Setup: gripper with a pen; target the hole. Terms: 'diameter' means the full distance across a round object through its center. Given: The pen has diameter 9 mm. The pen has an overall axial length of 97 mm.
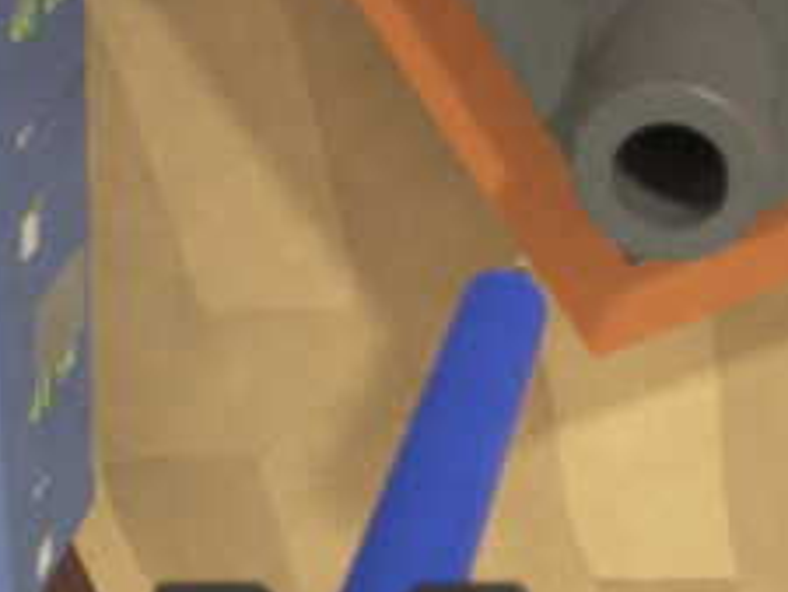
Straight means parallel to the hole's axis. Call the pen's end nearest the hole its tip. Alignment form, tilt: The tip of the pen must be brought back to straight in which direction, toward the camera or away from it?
The tip must be brought back 5° toward the camera.
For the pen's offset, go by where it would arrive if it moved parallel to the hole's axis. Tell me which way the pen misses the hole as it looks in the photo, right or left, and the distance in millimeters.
Left, 14.3 millimeters
